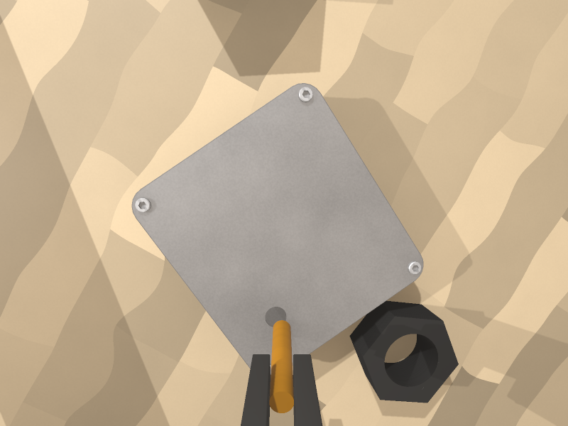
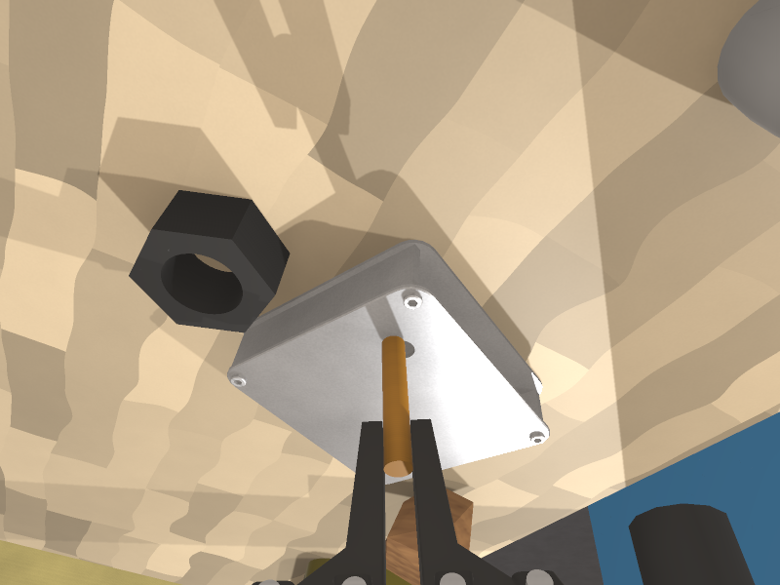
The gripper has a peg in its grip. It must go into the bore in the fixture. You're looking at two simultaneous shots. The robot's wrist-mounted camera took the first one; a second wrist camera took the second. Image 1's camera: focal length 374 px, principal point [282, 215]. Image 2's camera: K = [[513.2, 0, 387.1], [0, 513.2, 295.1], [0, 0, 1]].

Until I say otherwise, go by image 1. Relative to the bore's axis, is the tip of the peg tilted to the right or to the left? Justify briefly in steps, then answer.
Tip at [281, 328]
30 mm back along its center line: [281, 373]
If it were straight, that would be at [291, 367]
The difference has a component of 10.9 px to the left
At about 3.08 px/mm, that's 10.9 / 3.08 = 3.5 mm
Its back end leans asin(3.5 / 30) = 7° that way, so its tip points to the right
So: right
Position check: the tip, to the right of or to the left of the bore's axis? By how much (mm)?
1.3 mm right
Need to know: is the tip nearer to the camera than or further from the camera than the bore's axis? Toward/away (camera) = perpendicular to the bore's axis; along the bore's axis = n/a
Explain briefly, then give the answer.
Image 1: tip at [281, 328], bore at [275, 317]
Image 2: tip at [393, 344], bore at [401, 349]
Let g be the gap along the axis, d the offset away from image 1's camera, and s the offset to the right in image 1
s ≈ 1.3 mm
In image 1 it looks 4.9 mm out along the axis: 0.39 g + 0.92 d - 0.01 s = 4.9
In image 2 it looks -1.5 mm out along the axis: 0.76 g - 0.62 d + 0.19 s = -1.5
Solving: g = 1.5 mm, d = 4.7 mm
So: further
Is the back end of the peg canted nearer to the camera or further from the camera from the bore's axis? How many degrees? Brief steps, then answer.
If it were straight, the peg would be seen about 25° from end-on
It's seen about 28° from end-on
Its back end leans 28 - 25 = 3° further from the camera, so its tip points nearer to the camera
So: 3° further
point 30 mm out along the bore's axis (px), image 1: [283, 353]
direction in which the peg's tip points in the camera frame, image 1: [0.00, -0.19, 0.98]
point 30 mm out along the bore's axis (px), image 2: [394, 432]
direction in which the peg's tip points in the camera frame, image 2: [-0.02, -0.63, 0.78]
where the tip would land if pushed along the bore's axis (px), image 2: [393, 340]
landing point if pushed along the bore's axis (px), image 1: [281, 326]
